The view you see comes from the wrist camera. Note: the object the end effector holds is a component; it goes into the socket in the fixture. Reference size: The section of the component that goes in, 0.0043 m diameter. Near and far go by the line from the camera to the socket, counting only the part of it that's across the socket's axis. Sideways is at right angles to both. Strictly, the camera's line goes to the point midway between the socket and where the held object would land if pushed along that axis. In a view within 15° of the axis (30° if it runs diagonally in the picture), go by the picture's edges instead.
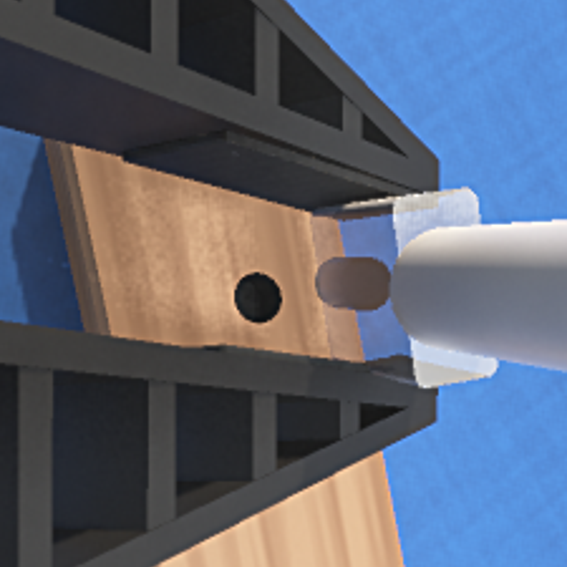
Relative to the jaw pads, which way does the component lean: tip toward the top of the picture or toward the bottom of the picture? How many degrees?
up, 9 degrees

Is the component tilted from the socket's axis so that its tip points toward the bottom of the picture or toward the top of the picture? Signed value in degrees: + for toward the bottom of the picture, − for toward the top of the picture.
-6

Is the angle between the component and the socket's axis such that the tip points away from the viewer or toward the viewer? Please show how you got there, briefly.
Tip at (338, 282)
30 mm back along its center line: (468, 290)
If it were straight, that would be at (526, 218)
The difference has a component of 71.4 px toward the viewer
At about 13.38 px/mm, that's 71.4 / 13.38 = 5.3 mm
Its rear end leans asin(5.3 / 30) = 10° that way, so its tip points away from the viewer
=> away

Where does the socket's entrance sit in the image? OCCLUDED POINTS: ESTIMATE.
(258, 298)

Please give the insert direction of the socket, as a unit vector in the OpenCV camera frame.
[-0.43, -0.01, 0.90]

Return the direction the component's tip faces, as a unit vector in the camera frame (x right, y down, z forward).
[-0.31, -0.17, 0.94]

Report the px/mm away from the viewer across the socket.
9.7

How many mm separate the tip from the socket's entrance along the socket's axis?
17.8 mm

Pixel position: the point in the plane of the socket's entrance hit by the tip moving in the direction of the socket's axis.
(264, 307)
